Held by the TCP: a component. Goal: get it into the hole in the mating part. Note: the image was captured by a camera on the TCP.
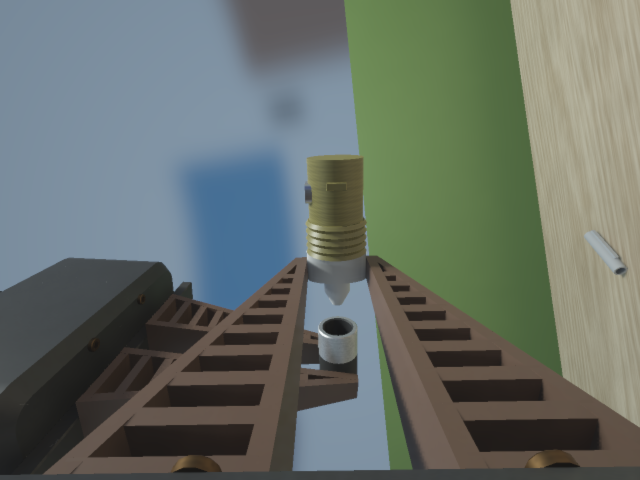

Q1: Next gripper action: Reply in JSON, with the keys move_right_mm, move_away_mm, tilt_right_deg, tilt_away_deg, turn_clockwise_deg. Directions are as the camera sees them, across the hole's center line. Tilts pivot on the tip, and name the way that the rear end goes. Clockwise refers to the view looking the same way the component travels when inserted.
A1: {"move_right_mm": 0.0, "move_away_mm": -0.1, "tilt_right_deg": 0, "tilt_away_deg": 0, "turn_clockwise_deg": 0}
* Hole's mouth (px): [337, 326]
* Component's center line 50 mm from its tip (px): [335, 180]
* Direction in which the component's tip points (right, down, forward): [0.03, 0.94, 0.33]
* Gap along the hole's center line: 11.1 mm
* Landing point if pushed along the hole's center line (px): [337, 326]
